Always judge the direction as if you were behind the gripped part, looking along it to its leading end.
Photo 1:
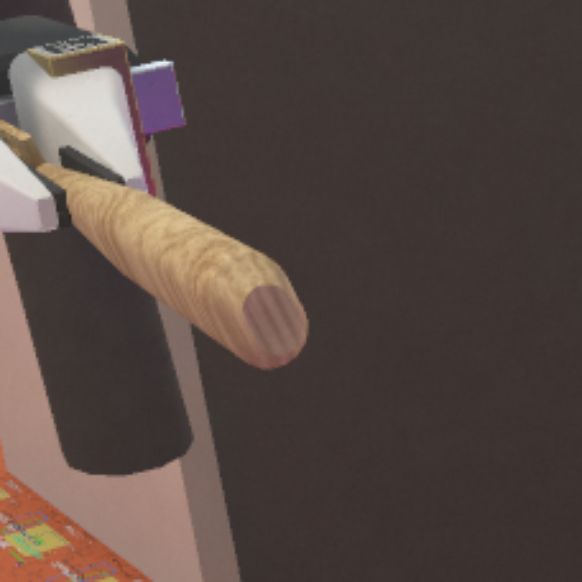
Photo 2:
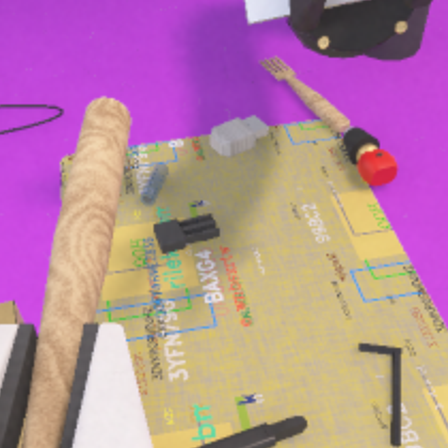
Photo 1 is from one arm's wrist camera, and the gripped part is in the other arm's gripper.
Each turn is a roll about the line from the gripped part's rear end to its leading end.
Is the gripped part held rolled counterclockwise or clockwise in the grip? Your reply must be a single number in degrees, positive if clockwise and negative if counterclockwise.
15.1
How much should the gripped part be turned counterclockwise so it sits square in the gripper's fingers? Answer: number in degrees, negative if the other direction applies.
15.1
